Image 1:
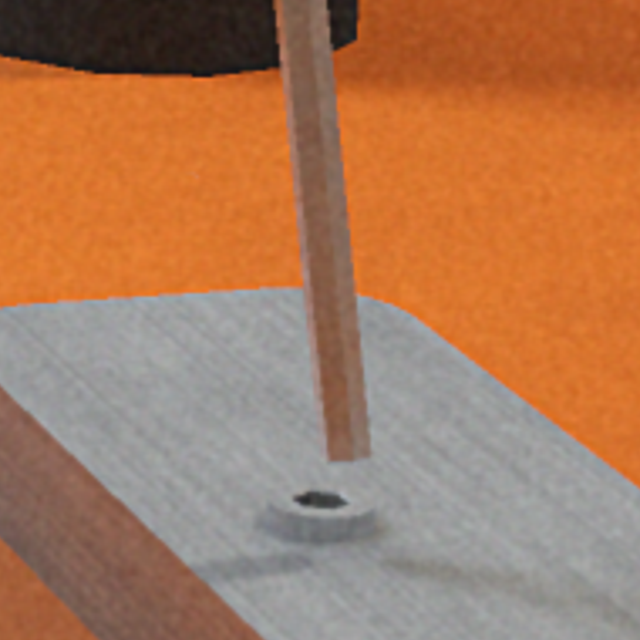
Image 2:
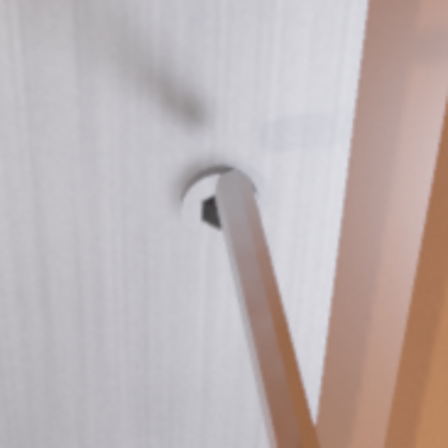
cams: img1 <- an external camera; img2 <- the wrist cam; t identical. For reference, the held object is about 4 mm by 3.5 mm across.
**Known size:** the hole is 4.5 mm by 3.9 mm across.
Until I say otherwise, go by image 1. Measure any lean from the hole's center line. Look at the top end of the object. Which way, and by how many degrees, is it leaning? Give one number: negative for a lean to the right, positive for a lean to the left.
+9°

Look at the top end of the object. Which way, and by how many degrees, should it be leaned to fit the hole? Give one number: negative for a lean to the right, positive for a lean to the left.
-9°

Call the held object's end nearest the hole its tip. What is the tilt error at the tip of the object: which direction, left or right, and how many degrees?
Right, 9°

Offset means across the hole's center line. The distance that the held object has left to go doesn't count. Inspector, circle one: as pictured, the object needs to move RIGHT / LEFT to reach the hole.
Left

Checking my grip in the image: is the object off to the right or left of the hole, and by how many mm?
Right, 1.7 mm

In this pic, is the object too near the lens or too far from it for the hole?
Too near

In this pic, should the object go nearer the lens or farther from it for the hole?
Farther

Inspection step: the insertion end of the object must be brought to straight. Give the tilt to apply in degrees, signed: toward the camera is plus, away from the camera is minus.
-7°
